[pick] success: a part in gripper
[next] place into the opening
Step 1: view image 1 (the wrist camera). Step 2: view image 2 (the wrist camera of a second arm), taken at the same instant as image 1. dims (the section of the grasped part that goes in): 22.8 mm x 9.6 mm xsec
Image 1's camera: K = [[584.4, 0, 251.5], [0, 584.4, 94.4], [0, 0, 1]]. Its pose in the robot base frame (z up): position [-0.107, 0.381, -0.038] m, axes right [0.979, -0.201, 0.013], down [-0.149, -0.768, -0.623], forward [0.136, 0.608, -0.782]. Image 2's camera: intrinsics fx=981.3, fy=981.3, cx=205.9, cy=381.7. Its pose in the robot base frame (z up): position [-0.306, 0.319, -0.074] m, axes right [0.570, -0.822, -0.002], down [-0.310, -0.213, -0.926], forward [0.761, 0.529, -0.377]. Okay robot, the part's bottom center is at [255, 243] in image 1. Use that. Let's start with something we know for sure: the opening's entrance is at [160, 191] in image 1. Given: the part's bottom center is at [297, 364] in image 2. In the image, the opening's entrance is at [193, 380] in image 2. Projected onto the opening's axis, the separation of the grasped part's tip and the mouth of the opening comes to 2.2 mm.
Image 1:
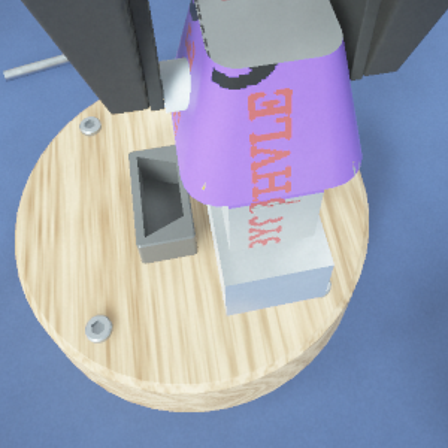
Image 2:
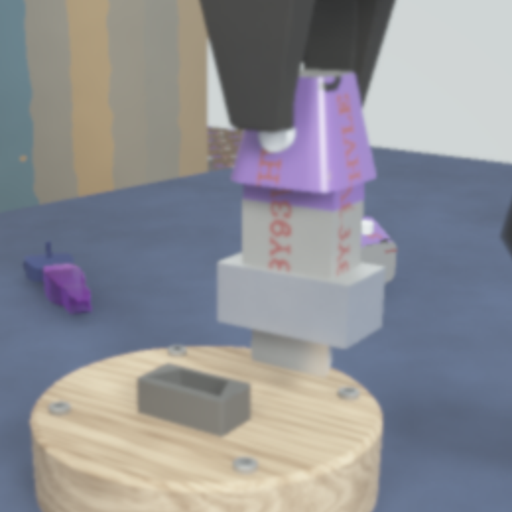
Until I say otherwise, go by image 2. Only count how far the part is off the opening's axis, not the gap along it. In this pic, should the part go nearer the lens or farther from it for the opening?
Nearer
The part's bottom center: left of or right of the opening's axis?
Right
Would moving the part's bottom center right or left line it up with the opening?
Left
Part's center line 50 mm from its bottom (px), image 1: [261, 116]
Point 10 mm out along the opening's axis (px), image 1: [155, 171]
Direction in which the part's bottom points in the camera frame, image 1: [-0.01, 0.62, 0.78]
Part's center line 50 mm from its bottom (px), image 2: [303, 174]
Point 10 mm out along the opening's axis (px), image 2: [193, 344]
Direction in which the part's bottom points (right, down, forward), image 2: [0.00, 0.93, 0.38]
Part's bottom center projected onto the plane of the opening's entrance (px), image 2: [297, 371]
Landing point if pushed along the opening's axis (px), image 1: [255, 246]
